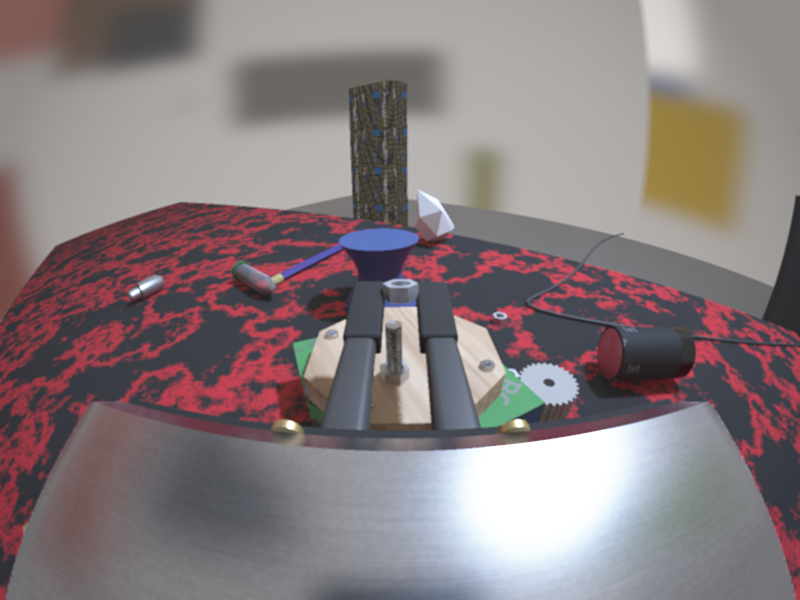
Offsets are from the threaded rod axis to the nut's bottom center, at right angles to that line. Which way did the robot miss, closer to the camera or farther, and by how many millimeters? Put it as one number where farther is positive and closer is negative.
-2.1 mm
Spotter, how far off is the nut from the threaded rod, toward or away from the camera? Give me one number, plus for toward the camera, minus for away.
+2.1 mm
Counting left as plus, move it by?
2.5 mm
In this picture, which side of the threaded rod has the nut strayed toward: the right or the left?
It has strayed toward the right.
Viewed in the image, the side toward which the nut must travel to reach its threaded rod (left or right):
Left
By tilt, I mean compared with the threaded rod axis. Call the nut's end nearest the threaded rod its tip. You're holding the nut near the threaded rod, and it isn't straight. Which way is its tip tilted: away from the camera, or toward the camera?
toward
